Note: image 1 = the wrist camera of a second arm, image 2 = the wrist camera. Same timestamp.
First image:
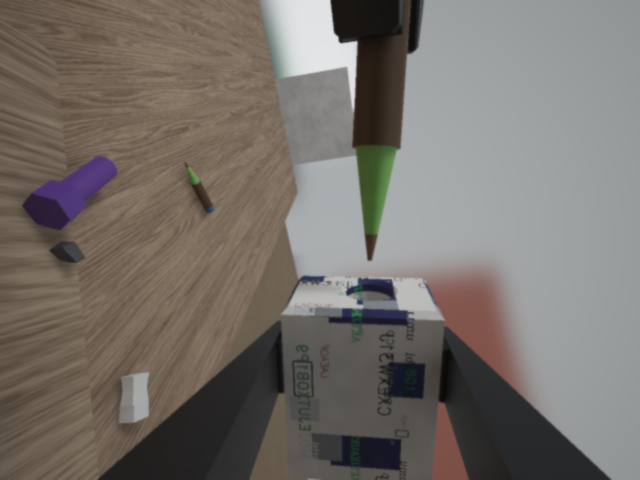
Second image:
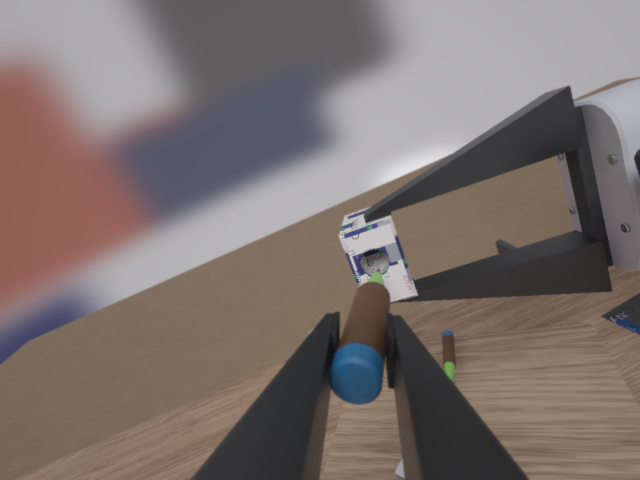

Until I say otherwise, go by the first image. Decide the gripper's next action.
Tilt the held marker's back end 2° left and 6° to the near side, pivoting on its leading end. Shift the held marker 2 mm to the far side. Then slide it straight in.
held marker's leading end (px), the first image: [369, 260]
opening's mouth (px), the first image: [369, 289]
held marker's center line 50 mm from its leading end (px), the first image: [379, 93]
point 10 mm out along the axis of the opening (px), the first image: [370, 260]
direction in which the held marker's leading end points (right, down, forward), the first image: [-0.04, 0.99, 0.15]
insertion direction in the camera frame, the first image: [0.01, 0.97, 0.25]
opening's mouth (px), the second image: [375, 264]
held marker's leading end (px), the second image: [378, 269]
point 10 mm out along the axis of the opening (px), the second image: [375, 270]
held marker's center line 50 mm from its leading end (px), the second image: [369, 314]
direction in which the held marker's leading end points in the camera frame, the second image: [0.21, -0.25, 0.94]
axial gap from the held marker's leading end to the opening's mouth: 10 mm
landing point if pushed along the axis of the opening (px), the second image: [377, 263]
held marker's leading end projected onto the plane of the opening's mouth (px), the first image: [369, 291]
